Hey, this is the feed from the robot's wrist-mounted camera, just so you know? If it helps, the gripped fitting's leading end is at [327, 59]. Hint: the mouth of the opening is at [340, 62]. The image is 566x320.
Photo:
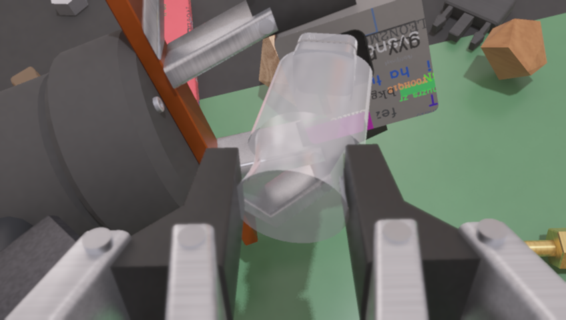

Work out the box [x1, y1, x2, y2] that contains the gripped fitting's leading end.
[300, 32, 356, 84]
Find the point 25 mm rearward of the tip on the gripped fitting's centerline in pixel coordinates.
[315, 105]
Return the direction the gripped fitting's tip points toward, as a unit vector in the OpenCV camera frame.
[0.18, -0.65, 0.74]
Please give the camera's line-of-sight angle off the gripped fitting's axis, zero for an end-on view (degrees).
29
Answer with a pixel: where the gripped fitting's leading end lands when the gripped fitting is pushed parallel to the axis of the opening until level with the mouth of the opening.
[325, 48]
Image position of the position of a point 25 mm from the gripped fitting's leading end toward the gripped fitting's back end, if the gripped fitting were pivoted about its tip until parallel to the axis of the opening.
[334, 101]
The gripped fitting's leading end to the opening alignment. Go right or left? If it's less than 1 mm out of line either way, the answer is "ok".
Right
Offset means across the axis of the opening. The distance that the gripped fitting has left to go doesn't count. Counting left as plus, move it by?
-3.8 mm
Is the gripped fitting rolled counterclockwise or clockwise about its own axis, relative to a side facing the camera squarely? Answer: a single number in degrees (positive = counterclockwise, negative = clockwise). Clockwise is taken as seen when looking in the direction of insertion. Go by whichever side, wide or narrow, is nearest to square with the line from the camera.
+11
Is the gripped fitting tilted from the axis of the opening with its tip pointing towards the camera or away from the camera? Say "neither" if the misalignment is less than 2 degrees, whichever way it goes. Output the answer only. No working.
neither
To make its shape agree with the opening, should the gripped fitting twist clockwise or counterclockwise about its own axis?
Counterclockwise
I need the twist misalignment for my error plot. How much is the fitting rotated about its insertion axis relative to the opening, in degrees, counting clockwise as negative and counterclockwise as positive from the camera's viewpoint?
-17°
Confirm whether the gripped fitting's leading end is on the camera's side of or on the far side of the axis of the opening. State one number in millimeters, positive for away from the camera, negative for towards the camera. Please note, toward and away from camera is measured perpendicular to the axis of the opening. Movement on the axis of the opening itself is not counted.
-6.0
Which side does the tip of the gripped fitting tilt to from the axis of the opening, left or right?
Right
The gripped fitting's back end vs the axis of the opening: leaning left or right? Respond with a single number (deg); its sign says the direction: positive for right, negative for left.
-11
